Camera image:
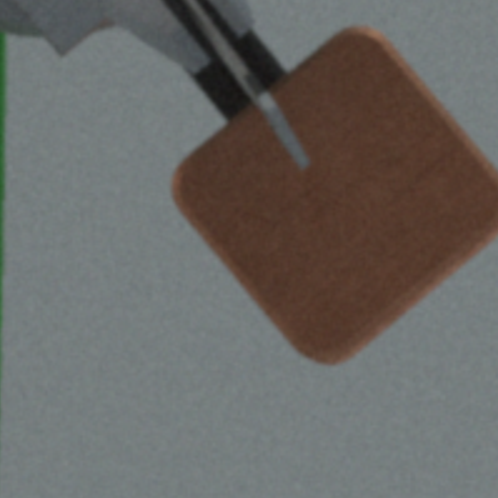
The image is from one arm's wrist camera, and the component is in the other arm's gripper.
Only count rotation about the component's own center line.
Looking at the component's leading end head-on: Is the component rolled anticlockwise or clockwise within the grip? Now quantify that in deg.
Clockwise, 8°
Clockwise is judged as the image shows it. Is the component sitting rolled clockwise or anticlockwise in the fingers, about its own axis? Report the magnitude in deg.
Clockwise, 8°
